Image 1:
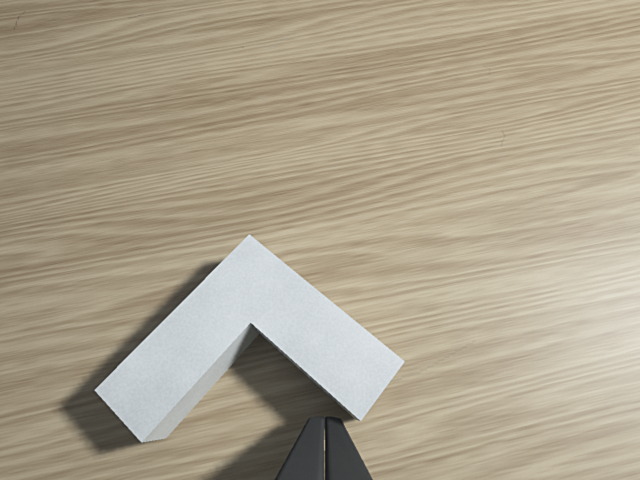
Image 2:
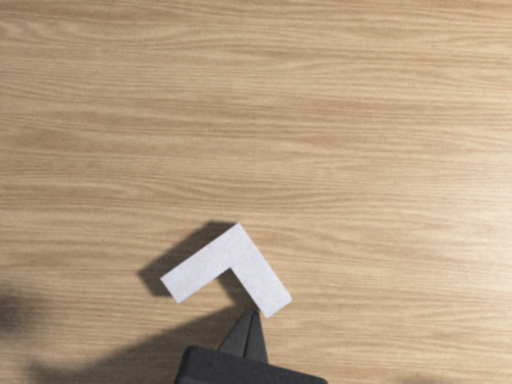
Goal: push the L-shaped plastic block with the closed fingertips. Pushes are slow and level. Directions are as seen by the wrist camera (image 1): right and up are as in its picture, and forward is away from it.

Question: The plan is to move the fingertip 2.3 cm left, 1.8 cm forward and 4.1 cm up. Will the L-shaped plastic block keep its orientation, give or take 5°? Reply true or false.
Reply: false
